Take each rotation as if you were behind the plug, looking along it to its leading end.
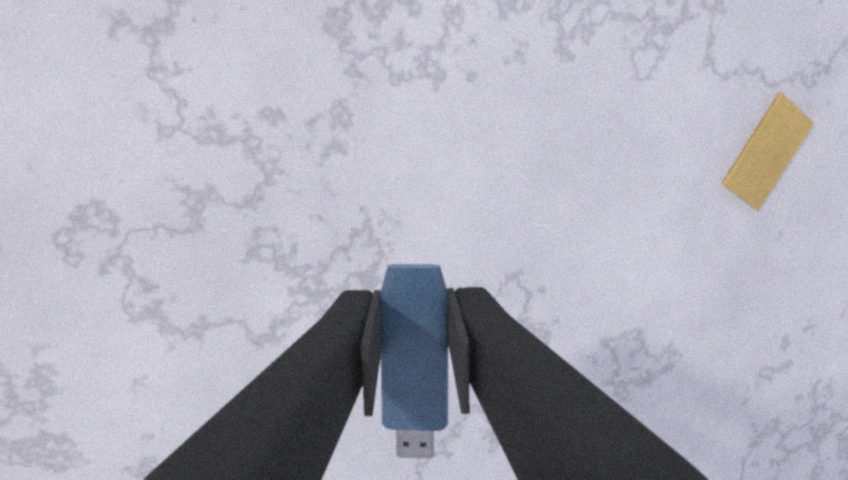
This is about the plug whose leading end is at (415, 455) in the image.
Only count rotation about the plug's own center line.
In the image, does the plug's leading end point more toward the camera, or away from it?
Away

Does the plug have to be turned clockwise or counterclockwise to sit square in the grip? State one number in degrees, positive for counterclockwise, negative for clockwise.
5
